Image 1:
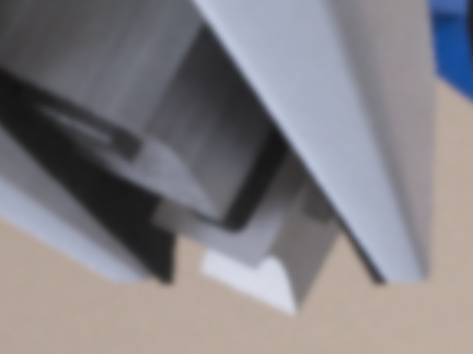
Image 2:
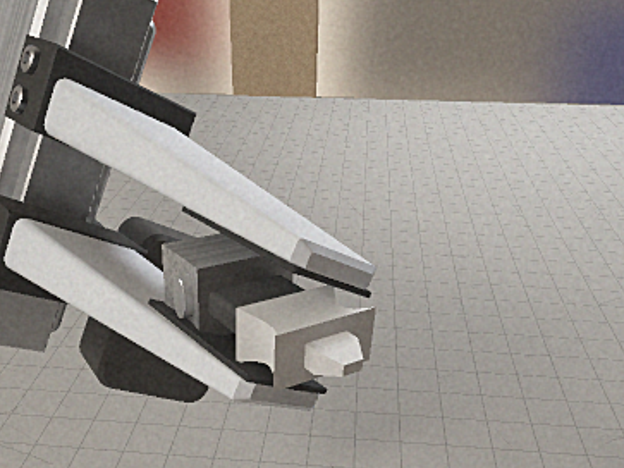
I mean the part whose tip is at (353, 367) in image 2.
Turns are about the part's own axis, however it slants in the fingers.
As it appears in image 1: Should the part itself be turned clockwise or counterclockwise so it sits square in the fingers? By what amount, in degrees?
Counterclockwise, 26°
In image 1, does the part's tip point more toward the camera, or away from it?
Away
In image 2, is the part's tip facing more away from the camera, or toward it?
Toward
